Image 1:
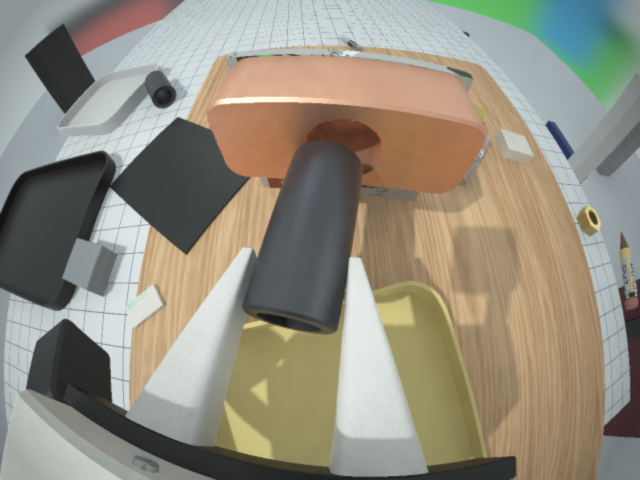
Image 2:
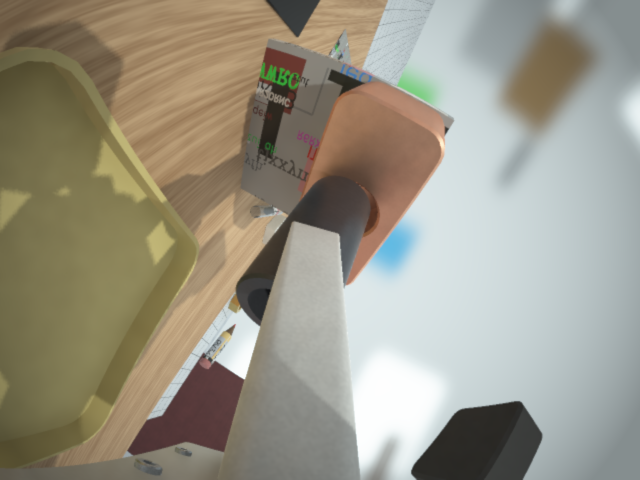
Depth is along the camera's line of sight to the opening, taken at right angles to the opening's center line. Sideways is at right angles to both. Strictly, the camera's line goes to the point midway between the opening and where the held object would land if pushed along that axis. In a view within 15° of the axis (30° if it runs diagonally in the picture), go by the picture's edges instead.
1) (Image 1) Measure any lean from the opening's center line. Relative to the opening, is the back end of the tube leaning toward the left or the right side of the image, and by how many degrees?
Toward the left side, 5 degrees

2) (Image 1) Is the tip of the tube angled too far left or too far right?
Too far right

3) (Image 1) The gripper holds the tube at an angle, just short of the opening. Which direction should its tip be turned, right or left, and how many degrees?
Left, 5 degrees

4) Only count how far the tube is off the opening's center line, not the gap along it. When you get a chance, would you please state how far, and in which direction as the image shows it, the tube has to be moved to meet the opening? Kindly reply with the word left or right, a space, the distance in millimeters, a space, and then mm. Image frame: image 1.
right 6 mm

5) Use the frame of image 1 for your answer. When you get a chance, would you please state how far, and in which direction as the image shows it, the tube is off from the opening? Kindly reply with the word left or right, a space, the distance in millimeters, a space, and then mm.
left 6 mm

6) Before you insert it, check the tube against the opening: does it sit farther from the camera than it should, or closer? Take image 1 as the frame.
Farther

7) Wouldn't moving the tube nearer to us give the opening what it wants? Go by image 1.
Yes

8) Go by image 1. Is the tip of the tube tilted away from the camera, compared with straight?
Yes

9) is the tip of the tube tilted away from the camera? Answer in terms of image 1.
yes

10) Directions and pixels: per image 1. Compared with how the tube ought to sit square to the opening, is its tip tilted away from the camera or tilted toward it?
Away from the camera
